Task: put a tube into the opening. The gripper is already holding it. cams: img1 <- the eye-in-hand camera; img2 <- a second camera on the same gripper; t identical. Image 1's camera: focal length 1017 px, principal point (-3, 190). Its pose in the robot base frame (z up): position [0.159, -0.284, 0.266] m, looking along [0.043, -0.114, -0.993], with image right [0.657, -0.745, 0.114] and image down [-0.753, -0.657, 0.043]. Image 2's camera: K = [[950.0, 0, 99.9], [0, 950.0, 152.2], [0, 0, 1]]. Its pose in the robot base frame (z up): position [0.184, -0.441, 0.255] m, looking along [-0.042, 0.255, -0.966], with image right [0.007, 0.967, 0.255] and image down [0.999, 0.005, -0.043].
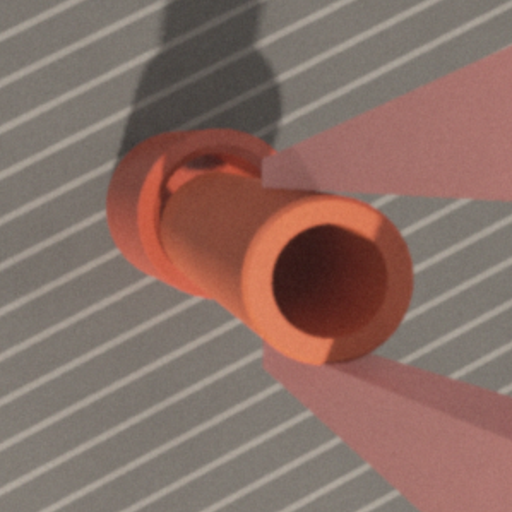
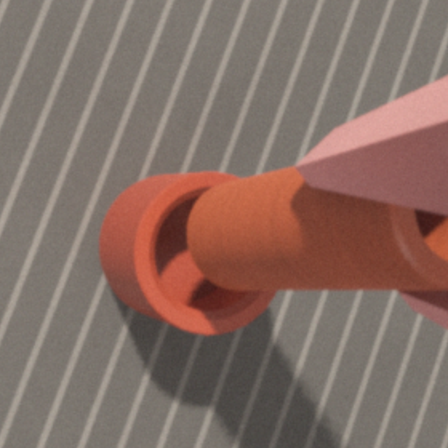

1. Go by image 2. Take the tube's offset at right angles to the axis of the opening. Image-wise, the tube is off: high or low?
High

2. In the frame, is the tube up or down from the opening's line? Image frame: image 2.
It's up from the line in the frame.

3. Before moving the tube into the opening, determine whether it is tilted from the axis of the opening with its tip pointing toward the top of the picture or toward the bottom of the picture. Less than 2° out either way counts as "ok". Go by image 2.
Down

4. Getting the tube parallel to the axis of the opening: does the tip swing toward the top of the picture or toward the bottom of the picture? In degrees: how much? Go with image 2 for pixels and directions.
5.9° up

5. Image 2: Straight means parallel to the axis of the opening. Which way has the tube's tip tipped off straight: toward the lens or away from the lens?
Toward the lens, by 3.5°.

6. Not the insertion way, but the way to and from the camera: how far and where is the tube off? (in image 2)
1.1 mm too far from the camera

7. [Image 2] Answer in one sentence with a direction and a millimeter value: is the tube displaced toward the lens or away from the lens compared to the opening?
It is displaced 1.1 mm away from the lens.
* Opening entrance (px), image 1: (221, 214)
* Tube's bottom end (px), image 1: (217, 228)
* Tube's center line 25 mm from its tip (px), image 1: (244, 240)
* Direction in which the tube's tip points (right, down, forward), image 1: [0.00, -0.06, 1.00]
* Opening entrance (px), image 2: (212, 253)
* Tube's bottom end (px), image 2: (236, 235)
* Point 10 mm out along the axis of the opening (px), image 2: (228, 255)
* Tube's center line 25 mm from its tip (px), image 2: (290, 229)
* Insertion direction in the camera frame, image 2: [-0.26, 0.04, 0.97]
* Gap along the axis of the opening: 10.7 mm
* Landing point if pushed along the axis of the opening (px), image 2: (219, 233)
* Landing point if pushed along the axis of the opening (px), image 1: (202, 224)

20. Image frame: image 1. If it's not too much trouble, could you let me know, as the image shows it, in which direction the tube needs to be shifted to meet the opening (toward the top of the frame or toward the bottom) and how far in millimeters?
Toward the top of the frame, 3.3 mm
